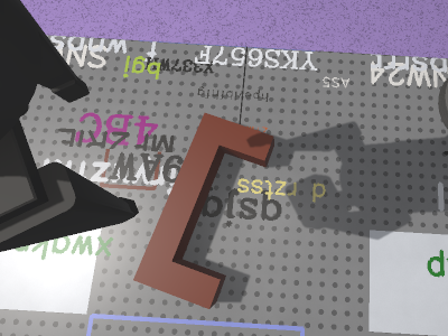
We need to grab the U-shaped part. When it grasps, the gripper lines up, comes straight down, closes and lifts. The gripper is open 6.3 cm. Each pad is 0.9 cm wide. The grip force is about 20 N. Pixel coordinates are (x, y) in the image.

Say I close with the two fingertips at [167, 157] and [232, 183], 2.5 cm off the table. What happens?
It's held firmly, and lifts cleanly.
